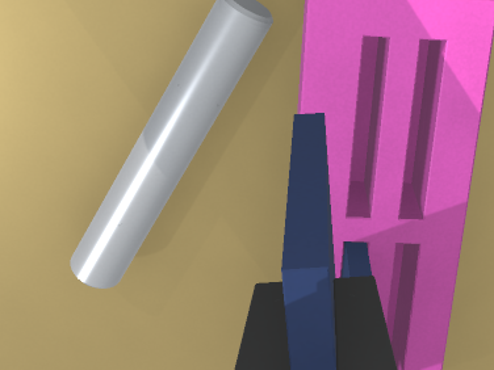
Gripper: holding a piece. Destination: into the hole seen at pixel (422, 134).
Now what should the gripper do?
Tilt the piece's back end 2° to the far side, pivoting on its leading end. Roll it 8° clockwise, as seen from its back end. Shift the piece 0.0245 m right and 0.0063 m to the far side. Then push it straight in.

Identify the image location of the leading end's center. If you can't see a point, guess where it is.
(317, 231)

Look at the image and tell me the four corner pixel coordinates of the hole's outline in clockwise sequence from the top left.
(421, 39), (446, 41), (423, 220), (399, 219)

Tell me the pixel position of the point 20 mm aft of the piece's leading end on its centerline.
(318, 303)

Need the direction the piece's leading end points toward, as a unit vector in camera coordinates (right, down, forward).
[-0.03, -0.29, 0.96]

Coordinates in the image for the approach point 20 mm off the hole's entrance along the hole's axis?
(438, 176)

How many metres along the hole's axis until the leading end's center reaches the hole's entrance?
0.0398 m

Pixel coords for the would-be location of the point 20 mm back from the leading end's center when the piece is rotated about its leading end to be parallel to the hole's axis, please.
(322, 306)

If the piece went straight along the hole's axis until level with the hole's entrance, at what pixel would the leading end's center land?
(311, 133)
